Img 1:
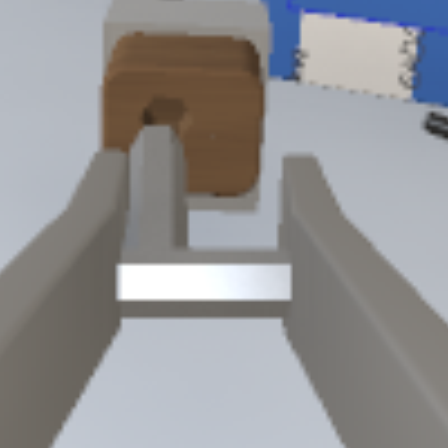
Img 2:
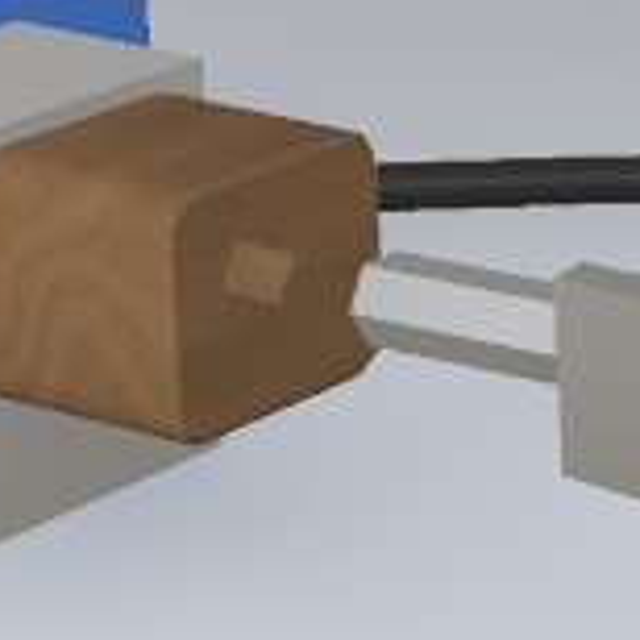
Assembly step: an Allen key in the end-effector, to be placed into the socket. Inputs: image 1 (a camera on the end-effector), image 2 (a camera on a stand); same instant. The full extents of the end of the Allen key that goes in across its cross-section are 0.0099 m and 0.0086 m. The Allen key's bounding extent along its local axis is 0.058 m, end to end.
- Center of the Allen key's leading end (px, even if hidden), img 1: [157, 146]
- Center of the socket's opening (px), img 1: [166, 119]
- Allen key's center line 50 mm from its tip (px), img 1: [156, 273]
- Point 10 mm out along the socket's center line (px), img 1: [164, 136]
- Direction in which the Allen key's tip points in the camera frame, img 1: [-0.04, -0.38, 0.93]
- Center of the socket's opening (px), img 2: [259, 268]
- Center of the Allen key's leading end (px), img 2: [376, 296]
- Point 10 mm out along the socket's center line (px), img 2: [335, 286]
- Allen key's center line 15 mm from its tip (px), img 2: [499, 322]
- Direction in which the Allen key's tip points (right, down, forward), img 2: [-0.90, -0.15, 0.41]
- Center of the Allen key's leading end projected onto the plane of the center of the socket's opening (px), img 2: [252, 268]
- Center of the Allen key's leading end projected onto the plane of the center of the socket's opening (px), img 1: [161, 117]
